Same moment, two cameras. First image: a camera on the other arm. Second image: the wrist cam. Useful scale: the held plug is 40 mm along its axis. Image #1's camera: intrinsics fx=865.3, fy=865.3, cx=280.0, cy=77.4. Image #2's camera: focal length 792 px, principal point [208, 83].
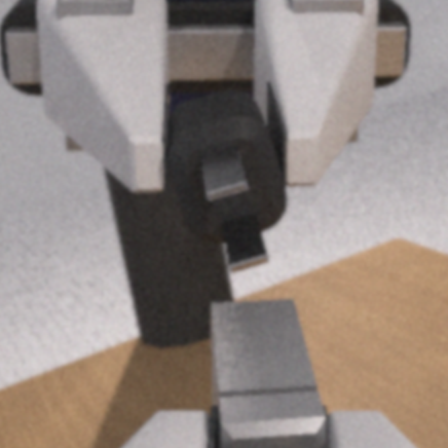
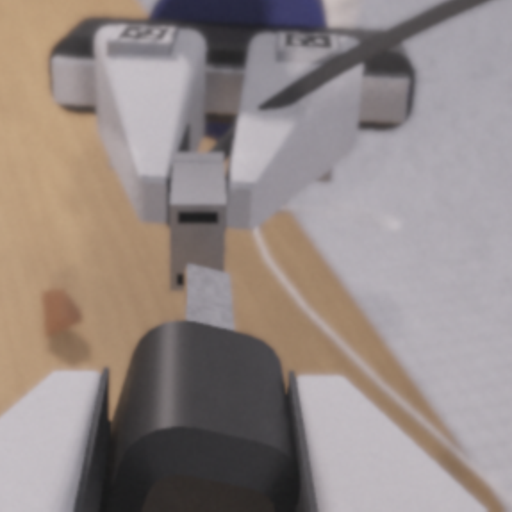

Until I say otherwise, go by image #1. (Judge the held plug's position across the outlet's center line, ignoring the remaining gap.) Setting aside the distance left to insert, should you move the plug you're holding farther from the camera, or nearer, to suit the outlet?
Farther
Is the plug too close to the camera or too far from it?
Too close
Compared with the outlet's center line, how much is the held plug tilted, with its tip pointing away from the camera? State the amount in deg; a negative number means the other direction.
0
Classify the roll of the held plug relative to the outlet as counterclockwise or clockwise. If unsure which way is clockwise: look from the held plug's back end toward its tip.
clockwise
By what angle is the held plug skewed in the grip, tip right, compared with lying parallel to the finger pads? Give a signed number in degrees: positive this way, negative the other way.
1
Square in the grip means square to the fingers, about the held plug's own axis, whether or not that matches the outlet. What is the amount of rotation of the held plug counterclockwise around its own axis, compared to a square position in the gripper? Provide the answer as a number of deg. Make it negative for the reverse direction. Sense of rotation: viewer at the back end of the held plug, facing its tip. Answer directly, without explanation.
-15
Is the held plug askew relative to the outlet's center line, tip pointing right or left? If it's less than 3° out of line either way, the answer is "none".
none
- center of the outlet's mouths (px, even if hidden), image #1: [252, 366]
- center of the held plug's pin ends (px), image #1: [238, 228]
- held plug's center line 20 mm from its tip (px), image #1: [228, 180]
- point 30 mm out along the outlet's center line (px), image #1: [235, 257]
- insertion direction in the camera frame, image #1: [0.12, 0.25, -0.96]
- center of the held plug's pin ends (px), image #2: [194, 308]
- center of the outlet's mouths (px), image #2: [197, 249]
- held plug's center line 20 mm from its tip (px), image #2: [195, 404]
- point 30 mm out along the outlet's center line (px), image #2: [196, 355]
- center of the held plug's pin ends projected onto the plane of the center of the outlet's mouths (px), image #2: [196, 218]
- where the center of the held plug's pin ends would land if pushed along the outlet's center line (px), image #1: [255, 321]
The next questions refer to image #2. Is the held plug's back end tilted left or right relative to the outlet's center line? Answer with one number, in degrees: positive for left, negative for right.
-1
